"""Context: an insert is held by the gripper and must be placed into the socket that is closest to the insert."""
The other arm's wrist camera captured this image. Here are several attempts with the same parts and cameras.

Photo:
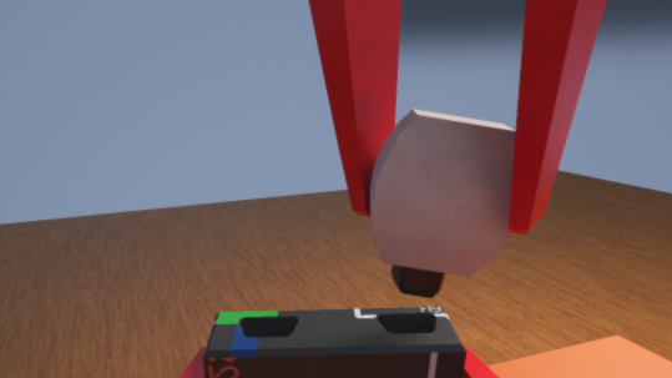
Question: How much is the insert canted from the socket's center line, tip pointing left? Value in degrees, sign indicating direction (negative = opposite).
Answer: +9
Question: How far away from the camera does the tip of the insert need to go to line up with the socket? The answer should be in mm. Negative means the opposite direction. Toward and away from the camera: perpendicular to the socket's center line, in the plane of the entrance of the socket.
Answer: -3
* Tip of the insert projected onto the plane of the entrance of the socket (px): (413, 318)

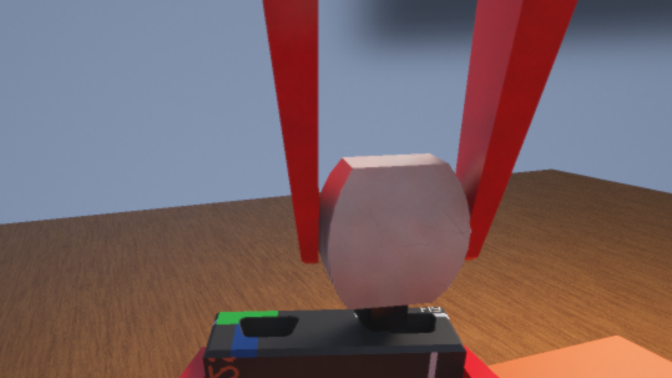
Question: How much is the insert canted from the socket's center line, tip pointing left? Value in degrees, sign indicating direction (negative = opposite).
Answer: 0
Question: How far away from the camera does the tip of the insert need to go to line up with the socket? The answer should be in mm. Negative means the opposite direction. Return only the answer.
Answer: +2
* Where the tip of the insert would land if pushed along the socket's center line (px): (382, 324)

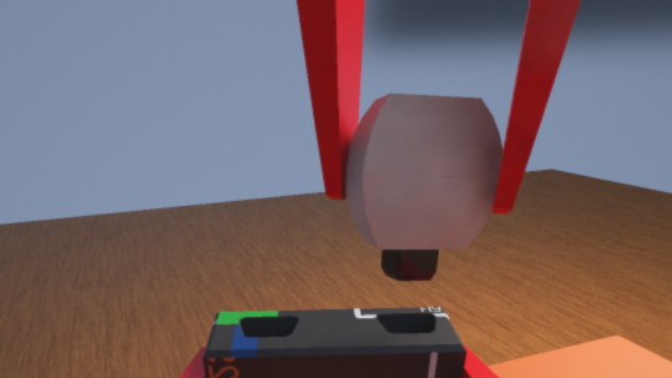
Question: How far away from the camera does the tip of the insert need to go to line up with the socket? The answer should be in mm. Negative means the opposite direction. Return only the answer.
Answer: -2
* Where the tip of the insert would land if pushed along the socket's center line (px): (406, 320)

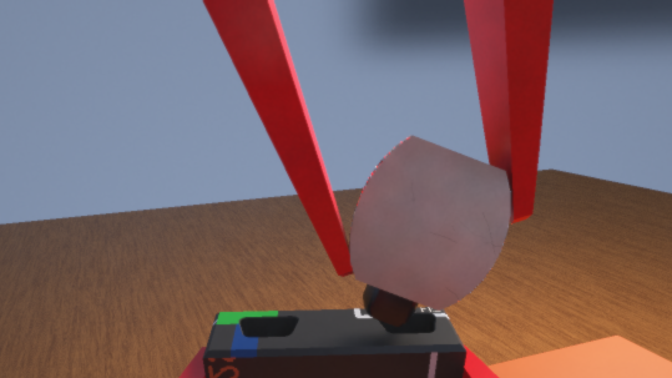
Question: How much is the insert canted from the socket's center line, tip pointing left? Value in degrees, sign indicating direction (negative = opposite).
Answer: +18
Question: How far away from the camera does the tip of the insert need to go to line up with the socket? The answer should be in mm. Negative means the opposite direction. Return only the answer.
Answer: +6
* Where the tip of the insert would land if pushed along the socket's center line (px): (383, 332)
